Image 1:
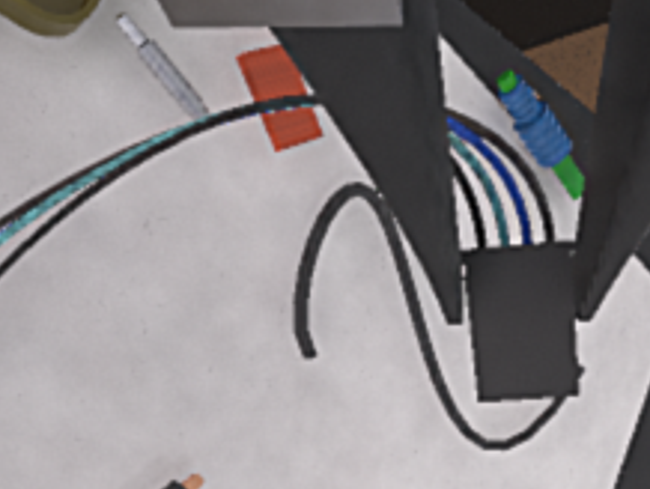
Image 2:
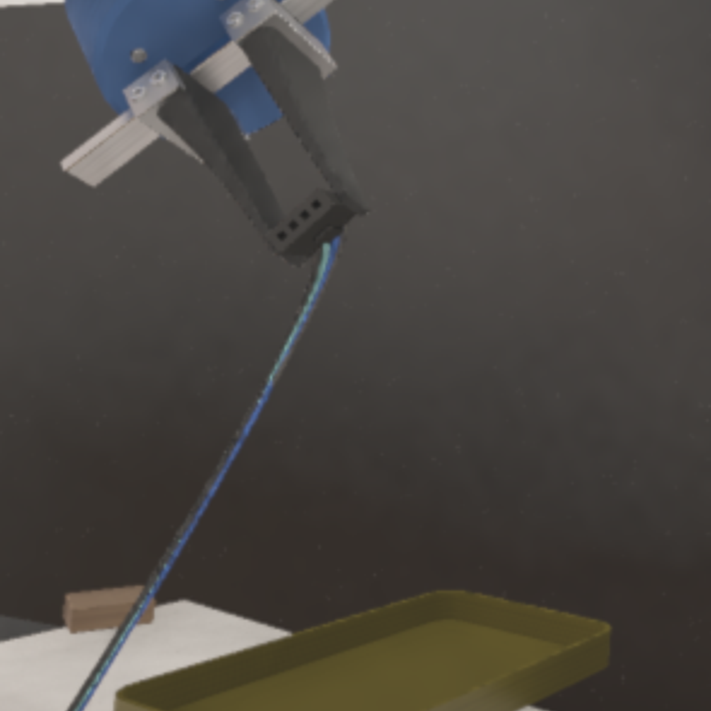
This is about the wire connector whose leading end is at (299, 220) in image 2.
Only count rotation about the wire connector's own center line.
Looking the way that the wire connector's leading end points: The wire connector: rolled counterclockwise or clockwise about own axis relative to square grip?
Clockwise

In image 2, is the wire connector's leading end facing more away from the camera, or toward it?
Toward

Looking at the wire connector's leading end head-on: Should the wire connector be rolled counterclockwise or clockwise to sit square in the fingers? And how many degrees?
4.7 degrees clockwise
